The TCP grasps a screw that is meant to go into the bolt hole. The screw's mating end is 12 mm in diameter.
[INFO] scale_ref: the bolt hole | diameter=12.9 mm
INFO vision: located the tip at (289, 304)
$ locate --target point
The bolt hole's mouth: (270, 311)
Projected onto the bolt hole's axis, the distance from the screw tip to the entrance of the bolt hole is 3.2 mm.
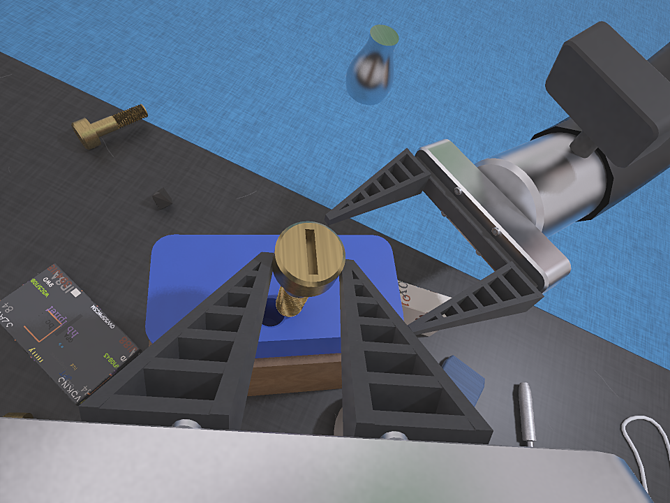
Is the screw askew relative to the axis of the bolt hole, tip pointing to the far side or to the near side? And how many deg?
Far side, 1°
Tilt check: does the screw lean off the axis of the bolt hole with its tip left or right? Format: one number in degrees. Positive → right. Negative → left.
-1
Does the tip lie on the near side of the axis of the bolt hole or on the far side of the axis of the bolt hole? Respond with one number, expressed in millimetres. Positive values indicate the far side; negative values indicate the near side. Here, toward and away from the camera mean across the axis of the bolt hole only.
+4.1
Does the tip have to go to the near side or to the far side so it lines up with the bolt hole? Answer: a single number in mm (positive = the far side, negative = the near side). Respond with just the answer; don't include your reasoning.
-4.1
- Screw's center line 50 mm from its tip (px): (308, 258)
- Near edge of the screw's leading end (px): (285, 316)
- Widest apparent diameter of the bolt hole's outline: 30 px
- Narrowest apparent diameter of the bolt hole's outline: 29 px
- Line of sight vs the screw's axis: 19°
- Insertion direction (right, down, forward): [-0.21, 0.43, 0.88]
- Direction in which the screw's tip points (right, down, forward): [-0.23, 0.41, 0.88]
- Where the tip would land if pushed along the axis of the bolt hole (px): (288, 306)
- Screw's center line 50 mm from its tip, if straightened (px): (305, 255)
